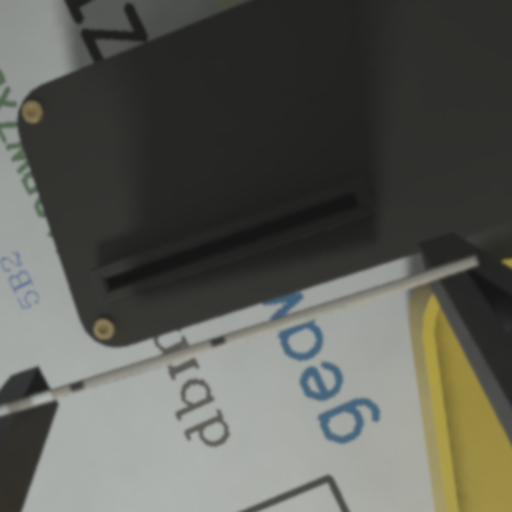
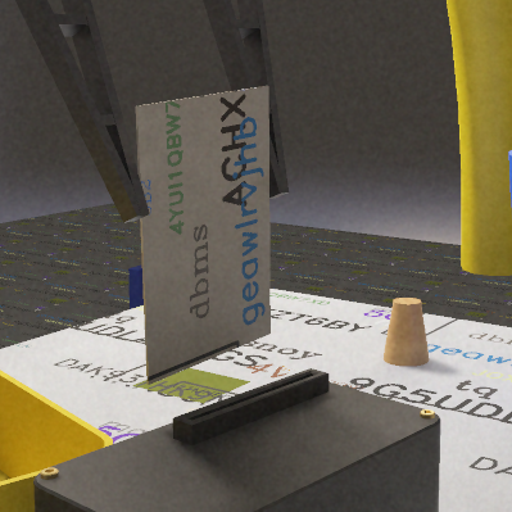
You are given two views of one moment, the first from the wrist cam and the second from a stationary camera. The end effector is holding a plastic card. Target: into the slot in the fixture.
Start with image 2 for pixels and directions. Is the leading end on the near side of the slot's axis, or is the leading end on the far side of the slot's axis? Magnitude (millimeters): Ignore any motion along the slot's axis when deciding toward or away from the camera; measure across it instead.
far side, 14.6 mm

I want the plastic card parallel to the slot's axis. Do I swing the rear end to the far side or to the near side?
far side

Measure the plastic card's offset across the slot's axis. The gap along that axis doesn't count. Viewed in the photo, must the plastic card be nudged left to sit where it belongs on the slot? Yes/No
No
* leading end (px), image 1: (251, 337)
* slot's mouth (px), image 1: (227, 242)
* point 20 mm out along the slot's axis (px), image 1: (211, 241)
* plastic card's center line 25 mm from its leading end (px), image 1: (242, 339)
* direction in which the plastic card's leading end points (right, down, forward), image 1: [0.13, 0.01, 0.99]
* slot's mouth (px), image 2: (255, 393)
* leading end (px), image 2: (212, 357)
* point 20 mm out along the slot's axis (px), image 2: (255, 331)
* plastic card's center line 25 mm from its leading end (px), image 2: (210, 285)
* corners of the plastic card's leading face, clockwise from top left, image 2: (150, 383), (265, 334), (267, 335), (152, 383)
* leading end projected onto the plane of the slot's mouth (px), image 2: (212, 379)
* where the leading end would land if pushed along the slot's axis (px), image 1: (255, 333)
